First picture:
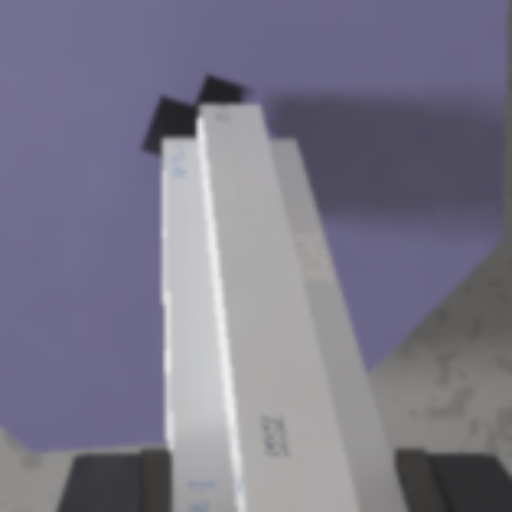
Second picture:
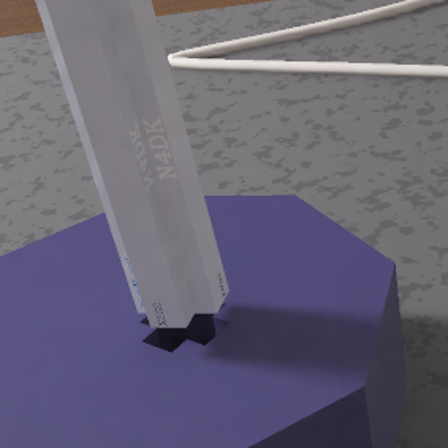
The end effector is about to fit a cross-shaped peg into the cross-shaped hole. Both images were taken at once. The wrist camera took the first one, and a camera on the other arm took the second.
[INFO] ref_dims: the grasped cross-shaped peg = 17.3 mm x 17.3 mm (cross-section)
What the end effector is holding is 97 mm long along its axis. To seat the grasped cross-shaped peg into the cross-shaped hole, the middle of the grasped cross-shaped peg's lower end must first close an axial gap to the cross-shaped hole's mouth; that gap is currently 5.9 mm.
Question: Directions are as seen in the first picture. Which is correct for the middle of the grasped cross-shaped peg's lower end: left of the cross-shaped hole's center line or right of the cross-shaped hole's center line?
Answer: right
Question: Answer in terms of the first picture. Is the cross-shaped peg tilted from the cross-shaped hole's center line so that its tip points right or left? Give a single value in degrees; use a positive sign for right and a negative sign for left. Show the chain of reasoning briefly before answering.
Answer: Tip at [228, 166]
50 mm back along its center line: [257, 352]
If it were straight, that would be at [287, 359]
The difference has a component of 27.1 px left
At about 10.35 px/mm, that's 27.1 / 10.35 = 2.6 mm
Its rear end leans asin(2.6 / 50) = 3° that way, so its tip points right
Final answer: +3
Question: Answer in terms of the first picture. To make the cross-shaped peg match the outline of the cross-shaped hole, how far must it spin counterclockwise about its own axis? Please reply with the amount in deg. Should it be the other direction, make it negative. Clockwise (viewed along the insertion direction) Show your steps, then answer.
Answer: Across its tip, its midline runs from [165, 166] to [291, 166]
Matched to the cross-shaped hole, that would run from [169, 146] to [287, 187]
So it's rolled about 20° counterclockwise
Final answer: -20
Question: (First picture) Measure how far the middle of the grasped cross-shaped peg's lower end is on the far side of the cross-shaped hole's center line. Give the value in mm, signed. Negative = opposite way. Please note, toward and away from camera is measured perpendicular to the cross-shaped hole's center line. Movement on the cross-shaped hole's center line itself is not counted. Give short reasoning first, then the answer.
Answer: The first picture: tip at [228, 166], cross-shaped hole at [212, 142]
The second picture: tip at [184, 303], cross-shaped hole at [184, 322]
Let g be the gap along the axis, d the offset away from the first picture's camera, and s the offset to the right in the first picture
s ≈ 1.2 mm
In the first picture it looks 3.6 mm out along the axis: 0.37 g + 0.93 d - 0.01 s = 3.6
In the second picture it looks 3.8 mm out along the axis: 0.81 g - 0.57 d - 0.12 s = 3.8
Solving: g = 5.9 mm, d = 1.5 mm
Final answer: +1.5
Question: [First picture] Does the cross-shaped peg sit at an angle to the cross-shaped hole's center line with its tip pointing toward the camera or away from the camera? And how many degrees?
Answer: away, 2°
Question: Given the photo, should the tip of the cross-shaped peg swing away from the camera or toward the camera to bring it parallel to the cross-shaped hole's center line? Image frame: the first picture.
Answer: toward
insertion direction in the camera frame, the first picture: [-0.06, -0.24, 0.97]
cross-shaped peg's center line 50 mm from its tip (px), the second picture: [115, 74]
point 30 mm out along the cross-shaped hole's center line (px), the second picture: [154, 198]
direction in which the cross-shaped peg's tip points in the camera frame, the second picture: [0.21, 0.82, 0.54]
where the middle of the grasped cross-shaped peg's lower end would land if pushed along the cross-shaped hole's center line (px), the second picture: [189, 326]
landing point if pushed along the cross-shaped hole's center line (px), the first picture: [223, 150]
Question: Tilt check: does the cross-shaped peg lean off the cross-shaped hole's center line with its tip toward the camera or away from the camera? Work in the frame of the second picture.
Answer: toward
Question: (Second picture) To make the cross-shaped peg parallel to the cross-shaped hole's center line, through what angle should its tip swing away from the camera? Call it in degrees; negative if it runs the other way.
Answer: +2
